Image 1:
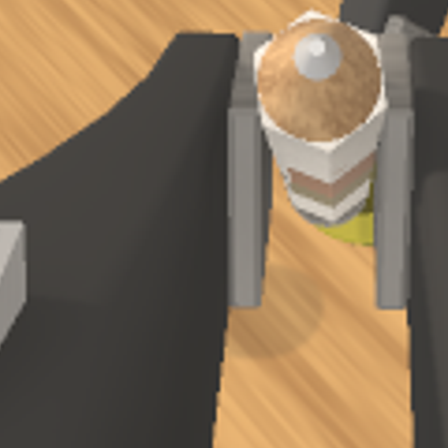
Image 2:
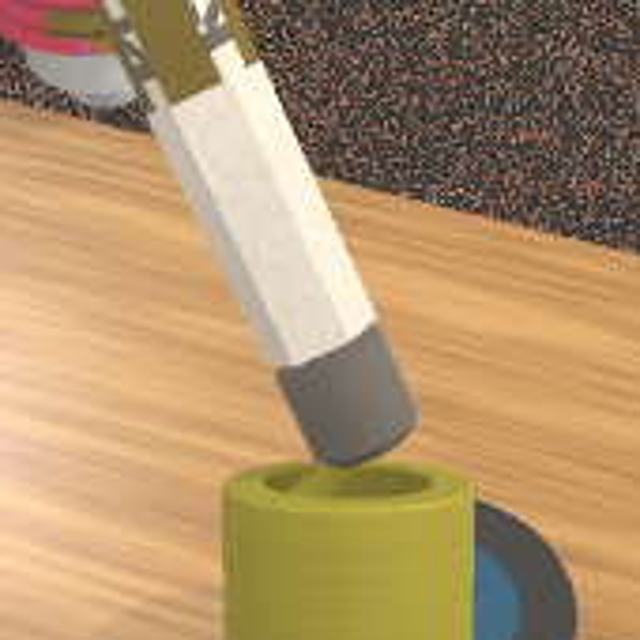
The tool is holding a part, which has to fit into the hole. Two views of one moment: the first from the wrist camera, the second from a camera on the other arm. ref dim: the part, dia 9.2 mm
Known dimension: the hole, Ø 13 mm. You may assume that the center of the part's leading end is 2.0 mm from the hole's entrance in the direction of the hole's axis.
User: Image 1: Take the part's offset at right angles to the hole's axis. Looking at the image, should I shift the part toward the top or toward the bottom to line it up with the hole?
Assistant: Shift it toward the top of the image.
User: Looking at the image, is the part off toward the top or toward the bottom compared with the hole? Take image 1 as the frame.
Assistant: It's off toward the bottom of the image.
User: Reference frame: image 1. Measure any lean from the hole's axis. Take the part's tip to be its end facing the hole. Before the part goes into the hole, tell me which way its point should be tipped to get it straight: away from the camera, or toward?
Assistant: Toward
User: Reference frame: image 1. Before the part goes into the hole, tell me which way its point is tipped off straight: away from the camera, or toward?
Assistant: Away
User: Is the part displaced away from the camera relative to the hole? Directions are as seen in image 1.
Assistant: Yes
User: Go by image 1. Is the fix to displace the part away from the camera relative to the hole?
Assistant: No
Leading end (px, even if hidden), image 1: (328, 186)
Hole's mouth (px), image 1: (362, 156)
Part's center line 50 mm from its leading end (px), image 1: (323, 134)
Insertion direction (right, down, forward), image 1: [0.41, 0.25, 0.88]
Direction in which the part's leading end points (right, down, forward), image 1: [-0.03, 0.25, 0.97]
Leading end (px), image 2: (371, 445)
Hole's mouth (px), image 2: (348, 481)
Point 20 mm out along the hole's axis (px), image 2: (348, 213)
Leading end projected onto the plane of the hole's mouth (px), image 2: (371, 470)
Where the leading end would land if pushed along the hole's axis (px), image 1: (336, 188)
